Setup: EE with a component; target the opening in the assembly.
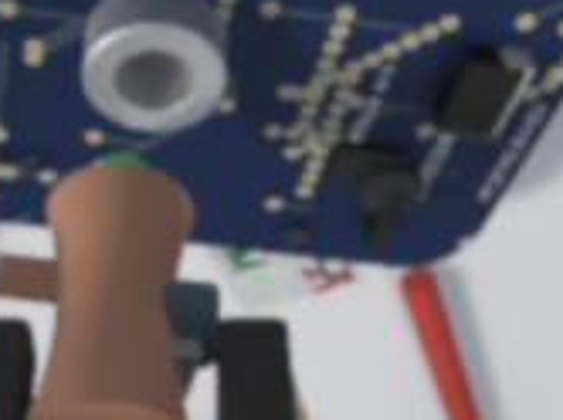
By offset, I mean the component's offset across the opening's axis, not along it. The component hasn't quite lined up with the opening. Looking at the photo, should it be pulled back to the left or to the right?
It should be pulled back to the right.
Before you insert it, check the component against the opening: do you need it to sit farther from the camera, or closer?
Closer
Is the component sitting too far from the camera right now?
Yes
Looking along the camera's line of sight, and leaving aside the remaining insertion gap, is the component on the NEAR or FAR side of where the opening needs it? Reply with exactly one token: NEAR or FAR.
FAR
